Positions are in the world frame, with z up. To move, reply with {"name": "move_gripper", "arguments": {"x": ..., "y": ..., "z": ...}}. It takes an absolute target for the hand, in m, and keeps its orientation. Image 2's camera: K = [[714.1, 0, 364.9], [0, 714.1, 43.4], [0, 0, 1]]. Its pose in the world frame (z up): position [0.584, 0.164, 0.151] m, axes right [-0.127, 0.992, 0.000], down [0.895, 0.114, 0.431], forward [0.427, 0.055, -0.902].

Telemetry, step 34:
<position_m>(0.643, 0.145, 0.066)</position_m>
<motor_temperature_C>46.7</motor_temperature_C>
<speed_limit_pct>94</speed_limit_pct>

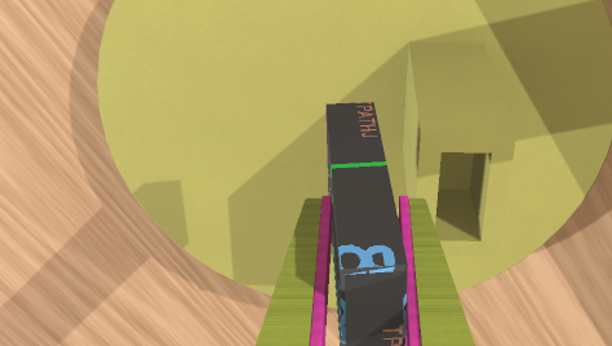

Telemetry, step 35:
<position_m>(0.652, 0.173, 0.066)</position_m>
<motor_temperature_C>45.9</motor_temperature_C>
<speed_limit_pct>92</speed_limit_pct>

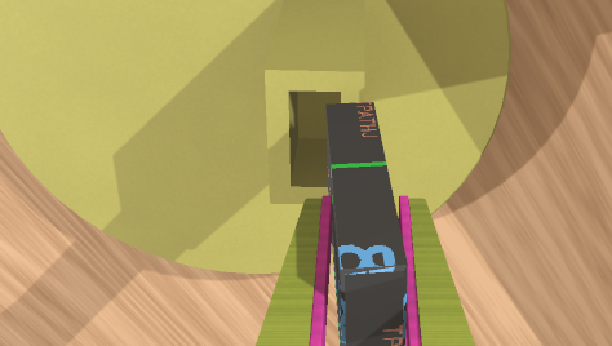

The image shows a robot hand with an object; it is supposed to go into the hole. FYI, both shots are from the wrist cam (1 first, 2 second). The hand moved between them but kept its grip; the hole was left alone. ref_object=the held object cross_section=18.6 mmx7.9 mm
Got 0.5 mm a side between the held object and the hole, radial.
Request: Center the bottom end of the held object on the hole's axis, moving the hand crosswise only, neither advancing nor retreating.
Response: {"name": "move_gripper", "arguments": {"x": 0.652, "y": 0.167, "z": 0.066}}
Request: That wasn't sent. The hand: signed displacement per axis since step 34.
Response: (0.009, 0.028, 0.000)
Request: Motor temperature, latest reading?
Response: 45.9 C
